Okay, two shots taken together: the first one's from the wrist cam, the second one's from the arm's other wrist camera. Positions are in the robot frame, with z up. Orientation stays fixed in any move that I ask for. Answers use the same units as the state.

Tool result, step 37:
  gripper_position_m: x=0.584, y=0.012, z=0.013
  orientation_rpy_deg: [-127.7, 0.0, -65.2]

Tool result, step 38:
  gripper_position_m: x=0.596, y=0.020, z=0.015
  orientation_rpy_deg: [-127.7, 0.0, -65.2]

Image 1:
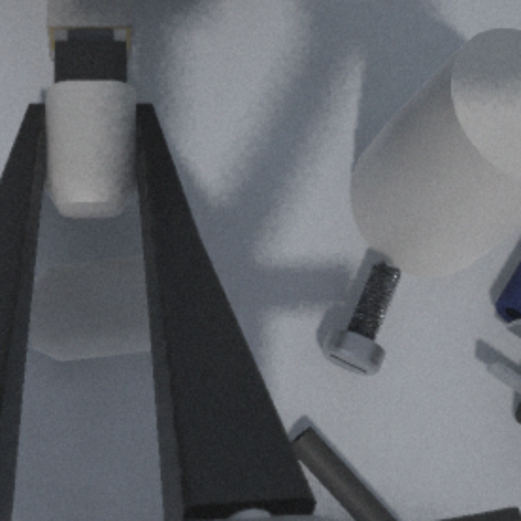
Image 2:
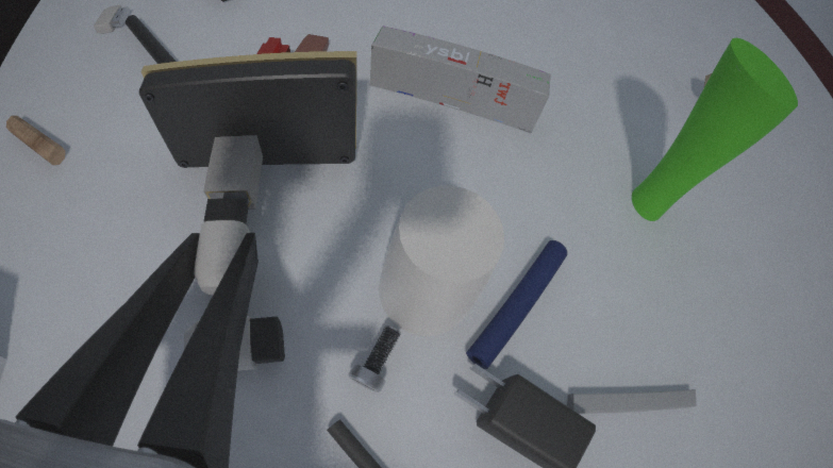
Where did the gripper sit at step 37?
x=0.584, y=0.012, z=0.013
